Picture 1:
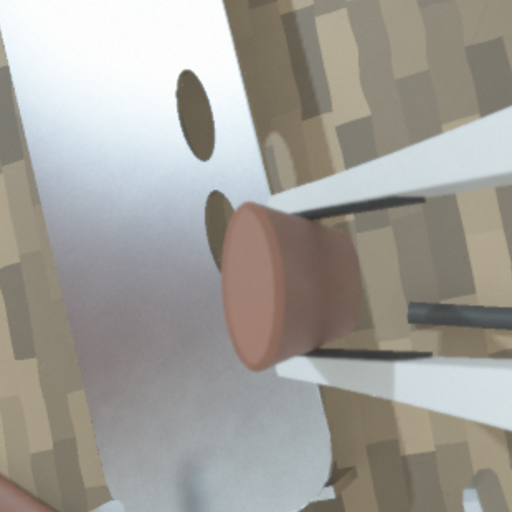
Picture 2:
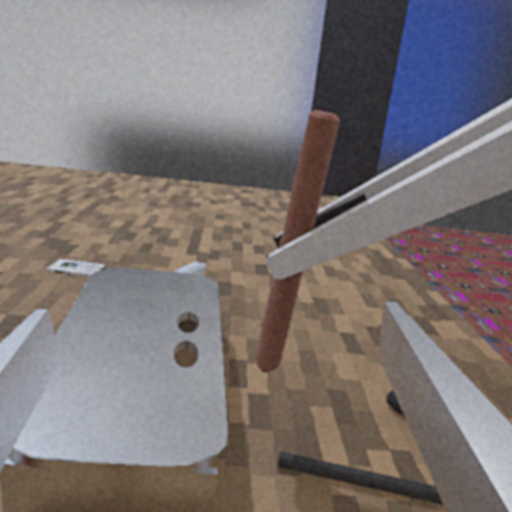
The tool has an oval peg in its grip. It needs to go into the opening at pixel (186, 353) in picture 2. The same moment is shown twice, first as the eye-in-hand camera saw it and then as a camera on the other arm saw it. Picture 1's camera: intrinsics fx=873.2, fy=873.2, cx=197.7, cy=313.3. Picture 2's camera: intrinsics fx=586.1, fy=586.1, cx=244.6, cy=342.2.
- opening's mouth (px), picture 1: [224, 237]
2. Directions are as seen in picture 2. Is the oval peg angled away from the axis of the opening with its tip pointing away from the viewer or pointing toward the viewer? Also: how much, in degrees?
away, 1 degree
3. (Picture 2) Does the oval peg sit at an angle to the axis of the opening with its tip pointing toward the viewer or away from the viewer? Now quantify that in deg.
away, 1 degree
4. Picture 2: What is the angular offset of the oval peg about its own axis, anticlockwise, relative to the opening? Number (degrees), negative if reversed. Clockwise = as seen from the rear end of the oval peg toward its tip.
-11
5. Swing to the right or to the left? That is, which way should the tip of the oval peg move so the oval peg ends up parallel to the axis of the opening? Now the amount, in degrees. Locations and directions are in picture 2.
right, 5 degrees
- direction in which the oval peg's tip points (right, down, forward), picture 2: [-0.19, 0.90, 0.40]
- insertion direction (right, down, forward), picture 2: [-0.11, 0.91, 0.39]
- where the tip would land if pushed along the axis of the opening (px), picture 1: [350, 282]
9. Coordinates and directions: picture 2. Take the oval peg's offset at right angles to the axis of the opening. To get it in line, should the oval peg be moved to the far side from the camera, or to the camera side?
To the far side from the camera, 17.1 mm.
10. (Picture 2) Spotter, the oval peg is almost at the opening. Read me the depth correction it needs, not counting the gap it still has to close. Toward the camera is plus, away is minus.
-17.1 mm
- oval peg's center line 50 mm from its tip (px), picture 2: [300, 220]
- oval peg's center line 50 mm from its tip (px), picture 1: [297, 284]
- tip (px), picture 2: [267, 359]
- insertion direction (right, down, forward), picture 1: [0.40, -0.04, 0.92]
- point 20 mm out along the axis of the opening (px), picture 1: [193, 234]
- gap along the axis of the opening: 8.7 mm
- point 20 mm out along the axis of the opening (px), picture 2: [189, 304]
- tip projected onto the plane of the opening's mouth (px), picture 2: [265, 381]
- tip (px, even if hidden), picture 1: [341, 282]
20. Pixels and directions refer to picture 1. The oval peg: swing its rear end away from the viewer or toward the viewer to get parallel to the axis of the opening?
away
